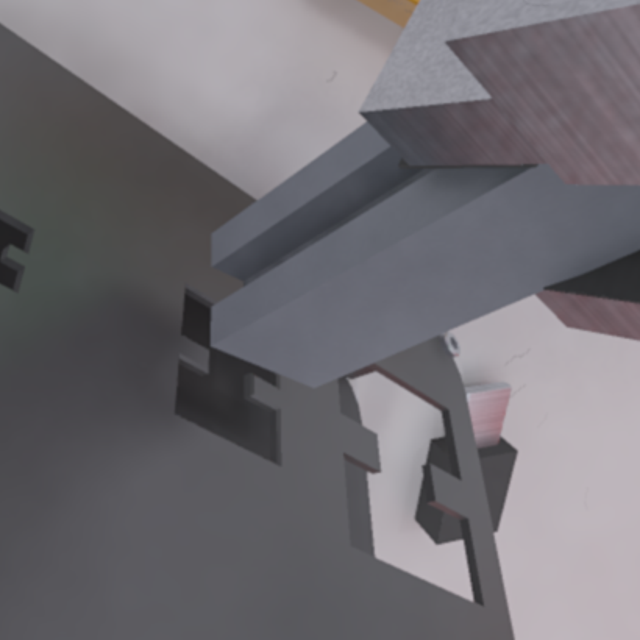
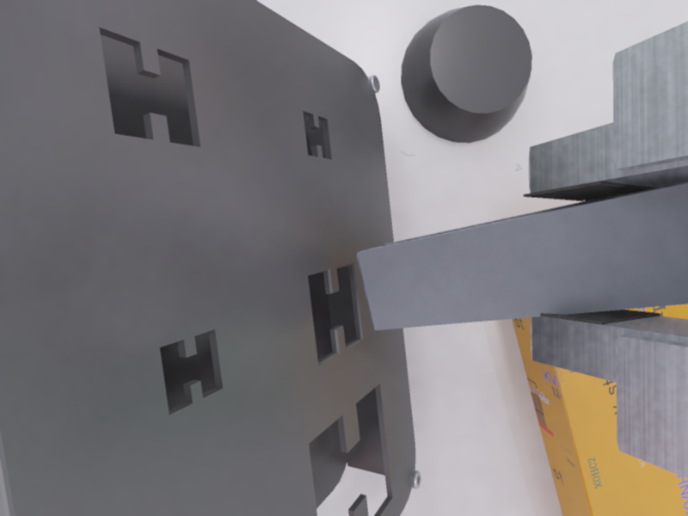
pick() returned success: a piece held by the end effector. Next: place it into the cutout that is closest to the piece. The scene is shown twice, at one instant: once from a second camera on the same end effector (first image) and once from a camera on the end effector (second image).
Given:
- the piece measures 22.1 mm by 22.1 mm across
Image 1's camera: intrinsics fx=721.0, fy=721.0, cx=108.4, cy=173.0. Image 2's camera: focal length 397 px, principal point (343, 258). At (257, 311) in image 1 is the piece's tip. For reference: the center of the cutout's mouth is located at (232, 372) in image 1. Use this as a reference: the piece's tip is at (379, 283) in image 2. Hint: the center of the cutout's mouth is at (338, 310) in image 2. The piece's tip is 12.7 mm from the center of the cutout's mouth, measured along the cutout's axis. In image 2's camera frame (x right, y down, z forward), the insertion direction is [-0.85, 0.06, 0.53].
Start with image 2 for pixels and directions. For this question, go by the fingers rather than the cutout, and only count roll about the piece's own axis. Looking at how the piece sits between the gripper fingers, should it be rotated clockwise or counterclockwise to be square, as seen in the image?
Clockwise

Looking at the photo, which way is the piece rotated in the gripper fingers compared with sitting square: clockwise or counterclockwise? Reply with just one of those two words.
counterclockwise

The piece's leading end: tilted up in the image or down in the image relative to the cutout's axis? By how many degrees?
Down, 6°

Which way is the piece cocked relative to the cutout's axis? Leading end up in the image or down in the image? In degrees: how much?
Down, 6°

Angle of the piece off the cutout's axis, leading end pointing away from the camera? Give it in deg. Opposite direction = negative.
1

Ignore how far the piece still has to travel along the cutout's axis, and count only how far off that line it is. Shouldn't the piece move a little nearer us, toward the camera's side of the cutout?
Yes
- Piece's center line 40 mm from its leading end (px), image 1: (450, 201)
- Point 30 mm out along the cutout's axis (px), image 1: (367, 319)
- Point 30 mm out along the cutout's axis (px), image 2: (432, 310)
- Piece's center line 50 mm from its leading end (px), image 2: (567, 254)
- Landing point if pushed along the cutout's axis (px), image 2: (343, 285)
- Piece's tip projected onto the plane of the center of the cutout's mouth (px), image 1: (206, 334)

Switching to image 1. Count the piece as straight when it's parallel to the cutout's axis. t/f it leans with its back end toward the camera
true

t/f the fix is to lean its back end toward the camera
false
